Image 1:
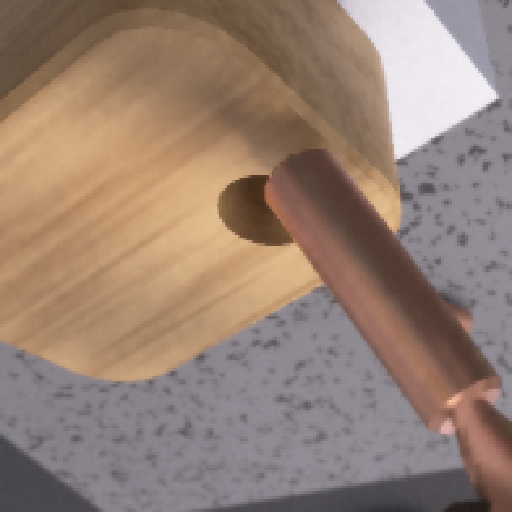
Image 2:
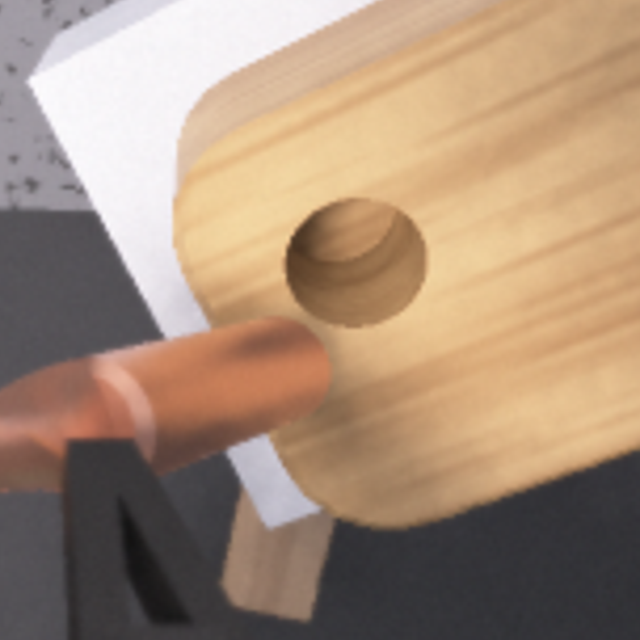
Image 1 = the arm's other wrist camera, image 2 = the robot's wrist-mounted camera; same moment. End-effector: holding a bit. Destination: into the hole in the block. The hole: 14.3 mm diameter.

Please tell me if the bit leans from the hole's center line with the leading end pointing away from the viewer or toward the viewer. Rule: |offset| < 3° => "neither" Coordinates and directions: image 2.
Away
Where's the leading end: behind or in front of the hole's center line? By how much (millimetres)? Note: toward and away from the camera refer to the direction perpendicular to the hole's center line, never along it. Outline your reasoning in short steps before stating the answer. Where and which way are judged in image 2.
Image 2: leading end at (281, 368), hole at (355, 264)
Image 1: leading end at (298, 174), hole at (269, 211)
Let g be the gap along the axis, d the offset away from image 2's camera, and s the offset to the right in image 2
s ≈ -9.7 mm
In image 2 it looks 8.0 mm out along the axis: 0.33 g + 0.94 d + 0.1 s = 8.0
In image 1 it looks -5.0 mm out along the axis: 0.71 g - 0.59 d + 0.39 s = -5.0
Solving: g = 4.8 mm, d = 7.9 mm
Answer: 7.9 mm behind
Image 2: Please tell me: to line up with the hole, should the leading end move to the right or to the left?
Right
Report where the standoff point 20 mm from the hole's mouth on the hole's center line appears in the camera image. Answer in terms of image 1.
(271, 320)
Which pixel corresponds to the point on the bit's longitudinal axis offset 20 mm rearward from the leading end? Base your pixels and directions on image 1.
(380, 287)
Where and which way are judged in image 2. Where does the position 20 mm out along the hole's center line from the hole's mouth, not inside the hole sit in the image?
(380, 334)
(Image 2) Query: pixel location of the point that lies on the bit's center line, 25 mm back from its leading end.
(173, 401)
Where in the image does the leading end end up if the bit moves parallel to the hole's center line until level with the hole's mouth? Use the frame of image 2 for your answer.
(279, 351)
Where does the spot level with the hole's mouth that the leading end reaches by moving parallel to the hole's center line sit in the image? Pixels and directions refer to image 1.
(297, 150)
